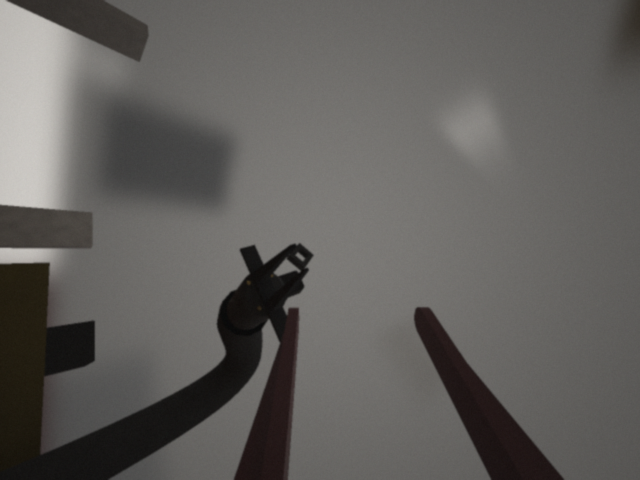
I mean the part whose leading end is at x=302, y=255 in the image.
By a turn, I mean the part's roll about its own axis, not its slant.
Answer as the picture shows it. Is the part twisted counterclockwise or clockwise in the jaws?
counterclockwise
